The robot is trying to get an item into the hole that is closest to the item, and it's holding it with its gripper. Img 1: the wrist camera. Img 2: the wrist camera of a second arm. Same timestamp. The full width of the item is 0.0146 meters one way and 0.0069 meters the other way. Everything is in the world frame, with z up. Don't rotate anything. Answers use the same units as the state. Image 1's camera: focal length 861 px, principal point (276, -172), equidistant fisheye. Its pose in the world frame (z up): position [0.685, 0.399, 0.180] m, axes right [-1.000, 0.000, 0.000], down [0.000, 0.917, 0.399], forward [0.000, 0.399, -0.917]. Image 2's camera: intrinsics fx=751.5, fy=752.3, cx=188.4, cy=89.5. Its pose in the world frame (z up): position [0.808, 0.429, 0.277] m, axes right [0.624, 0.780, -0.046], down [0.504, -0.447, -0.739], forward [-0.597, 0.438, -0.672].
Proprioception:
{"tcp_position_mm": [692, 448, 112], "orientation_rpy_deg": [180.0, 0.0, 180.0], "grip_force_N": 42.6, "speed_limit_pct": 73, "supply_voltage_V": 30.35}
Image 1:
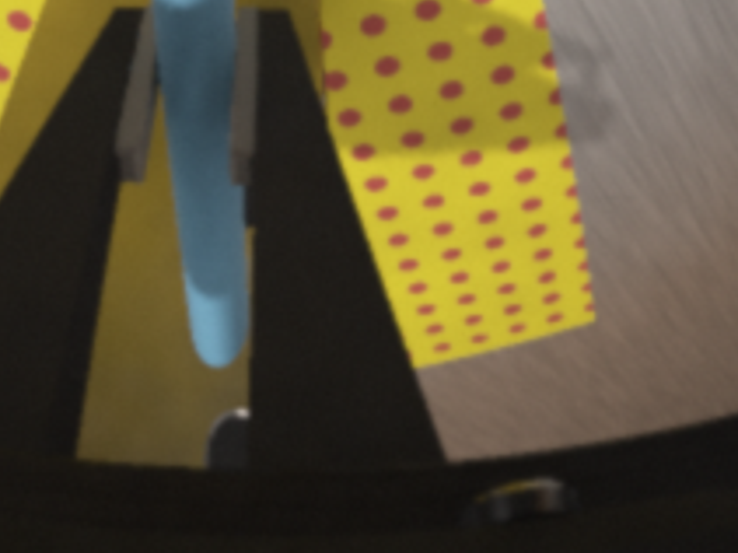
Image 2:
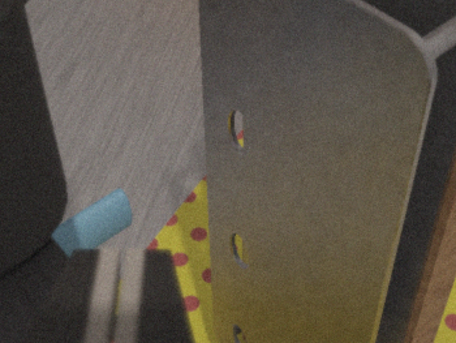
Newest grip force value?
42.6 N
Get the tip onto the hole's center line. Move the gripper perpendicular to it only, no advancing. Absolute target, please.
[691, 448, 112]
